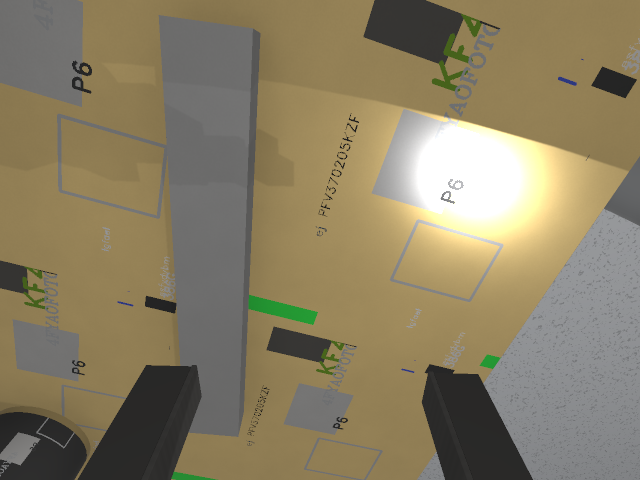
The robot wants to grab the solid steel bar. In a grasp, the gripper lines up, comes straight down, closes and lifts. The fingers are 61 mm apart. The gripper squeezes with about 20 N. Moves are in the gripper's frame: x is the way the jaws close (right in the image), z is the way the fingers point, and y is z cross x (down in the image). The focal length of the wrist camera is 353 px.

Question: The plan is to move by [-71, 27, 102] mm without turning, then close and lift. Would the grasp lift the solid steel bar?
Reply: No.

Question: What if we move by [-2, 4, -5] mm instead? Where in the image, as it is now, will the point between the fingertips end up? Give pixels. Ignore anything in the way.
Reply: [302, 410]

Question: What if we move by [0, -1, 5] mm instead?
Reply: [313, 364]

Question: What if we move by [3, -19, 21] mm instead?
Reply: [325, 281]
